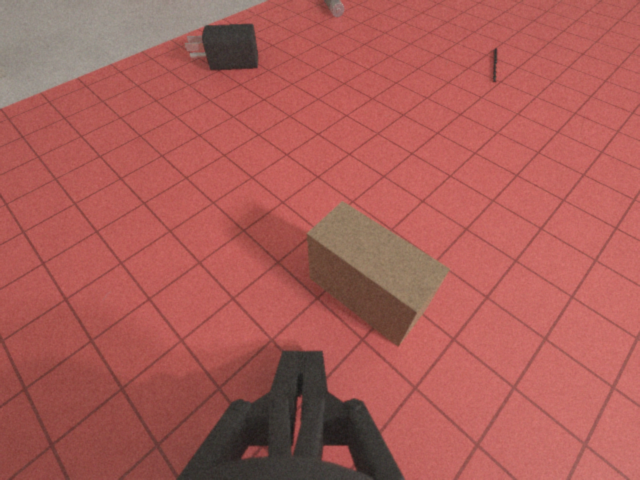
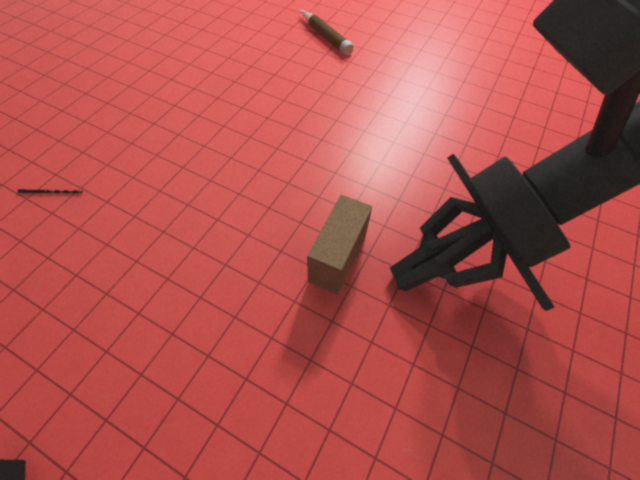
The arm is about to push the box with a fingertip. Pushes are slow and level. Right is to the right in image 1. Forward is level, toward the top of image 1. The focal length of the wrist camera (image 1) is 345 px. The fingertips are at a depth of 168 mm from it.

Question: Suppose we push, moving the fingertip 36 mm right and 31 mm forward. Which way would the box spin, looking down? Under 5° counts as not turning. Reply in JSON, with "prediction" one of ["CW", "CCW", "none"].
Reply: {"prediction": "CCW"}
